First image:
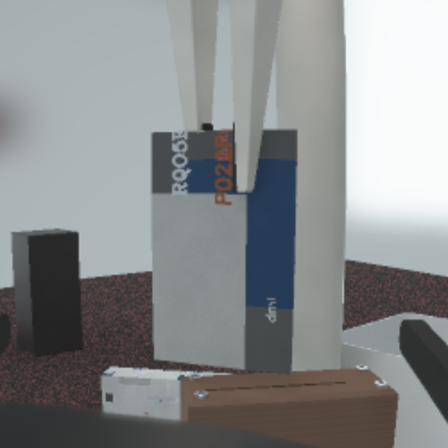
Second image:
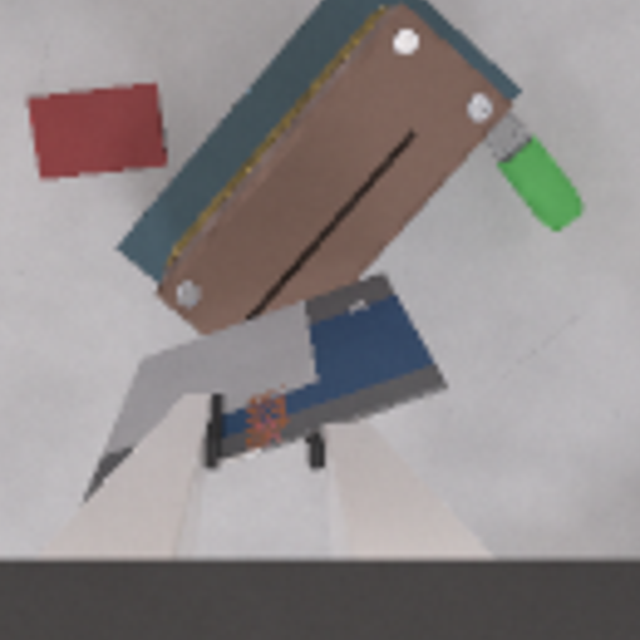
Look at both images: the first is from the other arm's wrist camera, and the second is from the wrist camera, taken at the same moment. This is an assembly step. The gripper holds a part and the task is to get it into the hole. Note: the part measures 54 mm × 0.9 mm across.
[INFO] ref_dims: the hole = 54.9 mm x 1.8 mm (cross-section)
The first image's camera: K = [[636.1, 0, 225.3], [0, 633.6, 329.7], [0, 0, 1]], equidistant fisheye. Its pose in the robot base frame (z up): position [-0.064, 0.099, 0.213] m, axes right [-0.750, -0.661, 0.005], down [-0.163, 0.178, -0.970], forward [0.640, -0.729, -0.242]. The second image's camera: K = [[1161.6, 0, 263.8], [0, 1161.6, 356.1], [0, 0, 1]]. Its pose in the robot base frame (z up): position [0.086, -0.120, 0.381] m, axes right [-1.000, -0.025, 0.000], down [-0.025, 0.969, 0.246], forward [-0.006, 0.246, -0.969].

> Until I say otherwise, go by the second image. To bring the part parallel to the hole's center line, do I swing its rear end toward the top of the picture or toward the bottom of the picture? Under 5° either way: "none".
none

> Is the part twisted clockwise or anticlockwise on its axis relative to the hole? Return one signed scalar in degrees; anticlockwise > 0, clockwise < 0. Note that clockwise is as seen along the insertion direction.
-29

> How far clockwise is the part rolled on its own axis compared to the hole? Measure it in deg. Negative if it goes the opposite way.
29

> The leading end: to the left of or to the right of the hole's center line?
Left

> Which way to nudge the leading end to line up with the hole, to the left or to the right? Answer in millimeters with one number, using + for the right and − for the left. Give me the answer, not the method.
13.9

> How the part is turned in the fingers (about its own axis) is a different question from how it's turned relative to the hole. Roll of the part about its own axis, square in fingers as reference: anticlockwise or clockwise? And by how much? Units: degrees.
Anticlockwise, 20°

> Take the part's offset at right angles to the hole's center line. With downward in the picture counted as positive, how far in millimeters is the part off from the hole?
+16.9 mm

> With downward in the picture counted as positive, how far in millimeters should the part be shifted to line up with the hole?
-16.9 mm
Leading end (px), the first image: [220, 366]
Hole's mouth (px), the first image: [277, 386]
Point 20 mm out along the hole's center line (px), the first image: [278, 335]
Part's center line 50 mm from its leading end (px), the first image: [220, 231]
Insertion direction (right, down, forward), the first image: [0.00, 0.97, 0.24]
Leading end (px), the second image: [262, 317]
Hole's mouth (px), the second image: [327, 231]
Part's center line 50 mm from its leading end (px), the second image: [261, 381]
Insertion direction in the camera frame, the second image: [0.00, -0.25, 0.97]
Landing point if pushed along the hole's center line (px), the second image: [262, 308]
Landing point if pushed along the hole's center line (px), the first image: [220, 389]
